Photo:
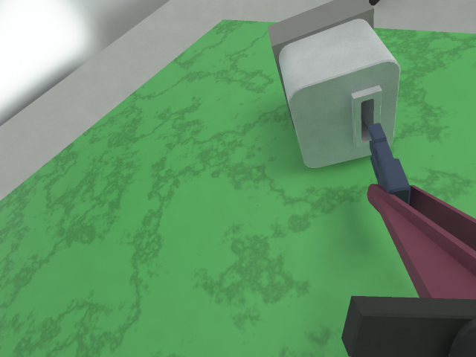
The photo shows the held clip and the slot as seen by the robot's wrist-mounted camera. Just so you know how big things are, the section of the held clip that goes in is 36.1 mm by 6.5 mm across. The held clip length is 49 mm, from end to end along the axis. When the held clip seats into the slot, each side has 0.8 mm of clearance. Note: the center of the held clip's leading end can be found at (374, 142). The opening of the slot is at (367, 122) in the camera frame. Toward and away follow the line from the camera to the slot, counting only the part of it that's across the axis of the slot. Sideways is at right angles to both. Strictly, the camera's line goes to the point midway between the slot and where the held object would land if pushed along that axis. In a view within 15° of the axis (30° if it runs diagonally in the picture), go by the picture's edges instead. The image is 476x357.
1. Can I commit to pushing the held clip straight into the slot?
No. Tilt the held clip's rear end 4.2 degrees to the right, pivoting on its leading end. Turn it 3.1 degrees clockwise, as seen from its rear end. Shift the held clip 1 mm to the right and 7 mm away from the viewer. Then guide it straight in.

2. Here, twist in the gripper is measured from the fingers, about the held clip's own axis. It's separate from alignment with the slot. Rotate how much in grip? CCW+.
-25.3°

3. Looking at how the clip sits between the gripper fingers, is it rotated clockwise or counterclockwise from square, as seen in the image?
Counterclockwise

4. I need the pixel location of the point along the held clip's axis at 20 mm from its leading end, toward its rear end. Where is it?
(383, 167)

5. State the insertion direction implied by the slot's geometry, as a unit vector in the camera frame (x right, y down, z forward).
[-0.01, -0.78, 0.62]

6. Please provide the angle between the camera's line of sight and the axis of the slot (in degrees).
45.3

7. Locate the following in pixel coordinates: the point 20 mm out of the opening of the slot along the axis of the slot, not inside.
(377, 141)

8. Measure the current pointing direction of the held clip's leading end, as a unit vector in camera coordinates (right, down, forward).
[0.05, -0.80, 0.59]

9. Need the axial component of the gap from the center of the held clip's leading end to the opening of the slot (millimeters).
26

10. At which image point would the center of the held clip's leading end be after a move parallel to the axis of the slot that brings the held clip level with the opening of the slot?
(362, 116)

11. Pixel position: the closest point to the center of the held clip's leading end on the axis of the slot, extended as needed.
(380, 148)
